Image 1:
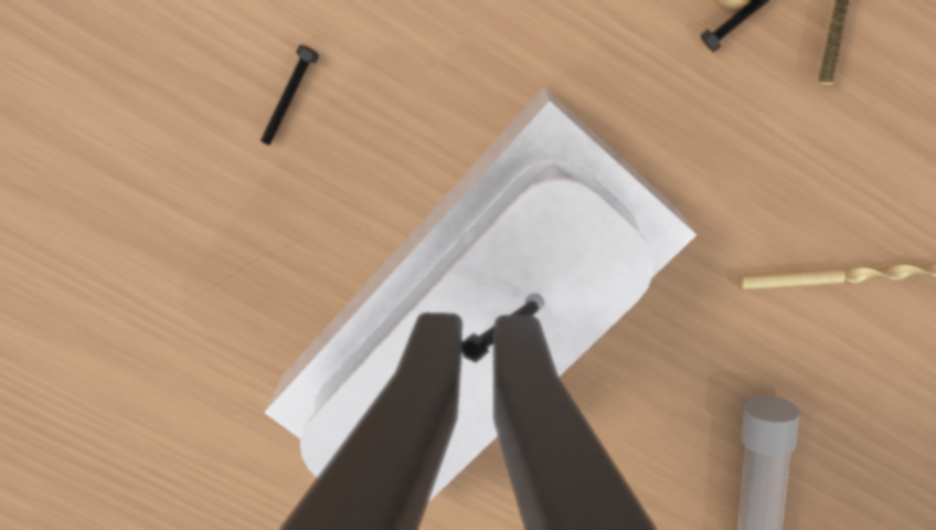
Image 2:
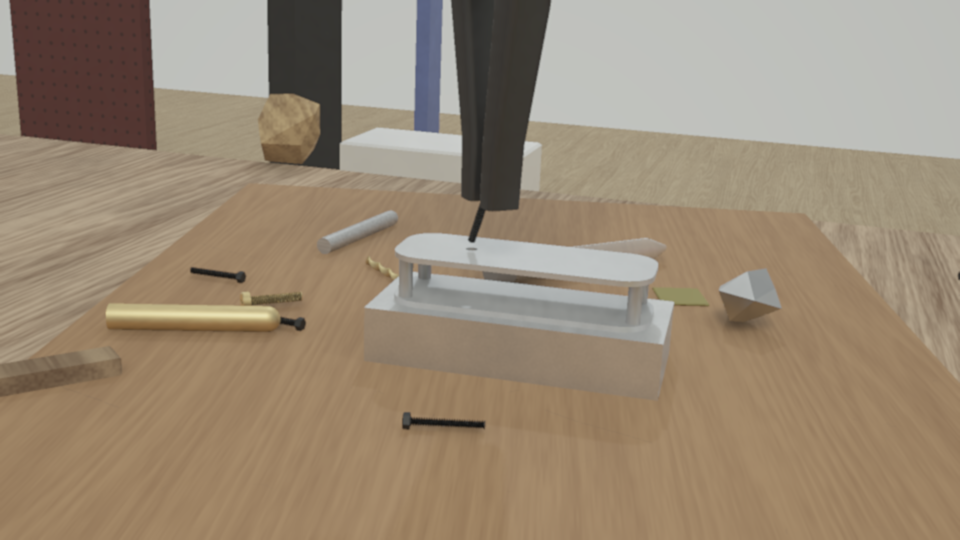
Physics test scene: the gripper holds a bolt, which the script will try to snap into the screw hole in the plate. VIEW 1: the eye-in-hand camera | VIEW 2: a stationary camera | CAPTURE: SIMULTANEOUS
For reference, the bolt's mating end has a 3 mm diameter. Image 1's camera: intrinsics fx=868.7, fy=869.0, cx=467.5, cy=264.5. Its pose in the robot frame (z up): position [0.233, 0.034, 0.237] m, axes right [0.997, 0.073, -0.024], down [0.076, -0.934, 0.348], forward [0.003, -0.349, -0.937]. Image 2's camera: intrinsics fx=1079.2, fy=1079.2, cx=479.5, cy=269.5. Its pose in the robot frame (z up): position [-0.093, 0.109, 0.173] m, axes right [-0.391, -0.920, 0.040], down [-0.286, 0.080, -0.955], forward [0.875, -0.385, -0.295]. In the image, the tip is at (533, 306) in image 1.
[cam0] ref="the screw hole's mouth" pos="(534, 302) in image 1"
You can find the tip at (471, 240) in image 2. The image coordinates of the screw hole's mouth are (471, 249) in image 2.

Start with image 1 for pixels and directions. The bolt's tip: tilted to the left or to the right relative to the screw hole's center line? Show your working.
Tip at (533, 306)
20 mm back along its center line: (485, 340)
If it were straight, that would be at (538, 348)
The difference has a component of 51.4 px to the left
At about 5.29 px/mm, that's 51.4 / 5.29 = 9.7 mm
Its back end leans asin(9.7 / 20) = 29° that way, so its tip points to the right
So: right
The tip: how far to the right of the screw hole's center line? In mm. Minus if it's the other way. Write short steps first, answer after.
Tip at (533, 306), screw hole at (534, 302)
Gap along the axis ≈ 3.4 mm
Pushed straight in, it lands at (532, 300)
Its miss has a component of 2.0 px to the left
Scale that way ≈ 4.71 px/mm
Offset = 2.0 / 4.71 = 0.4 mm
So: -0.4
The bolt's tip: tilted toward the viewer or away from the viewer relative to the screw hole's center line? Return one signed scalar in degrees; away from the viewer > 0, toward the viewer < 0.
+6
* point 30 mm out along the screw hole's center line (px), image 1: (542, 366)
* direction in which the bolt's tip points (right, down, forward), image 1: [0.51, -0.28, 0.81]
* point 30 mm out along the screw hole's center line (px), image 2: (474, 166)
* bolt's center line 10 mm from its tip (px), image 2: (478, 220)
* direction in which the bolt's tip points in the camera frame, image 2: [-0.24, 0.69, 0.68]
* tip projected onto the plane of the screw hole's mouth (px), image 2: (471, 249)
